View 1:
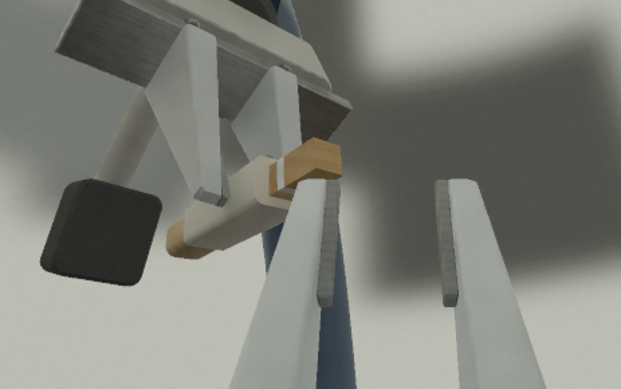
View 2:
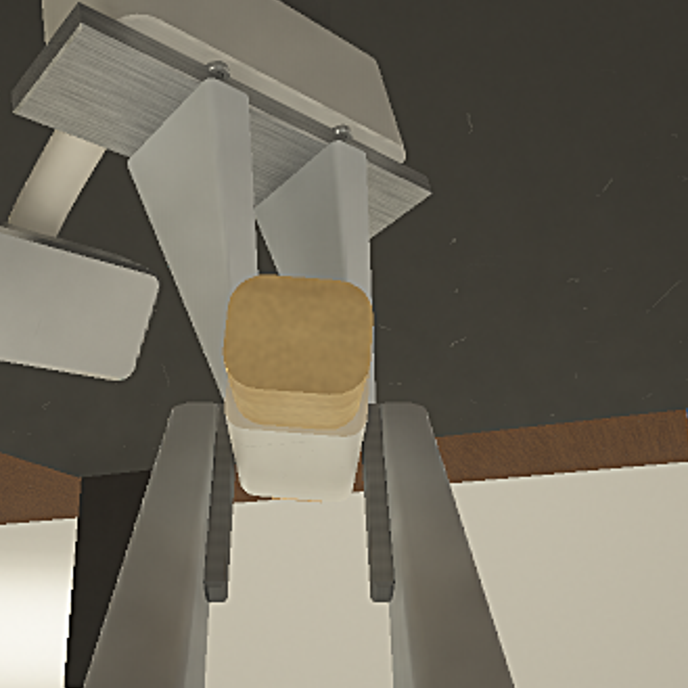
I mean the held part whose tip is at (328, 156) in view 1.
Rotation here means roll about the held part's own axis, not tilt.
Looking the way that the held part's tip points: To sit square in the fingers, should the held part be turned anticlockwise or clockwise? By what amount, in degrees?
anticlockwise, 5 degrees

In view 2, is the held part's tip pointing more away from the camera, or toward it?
away
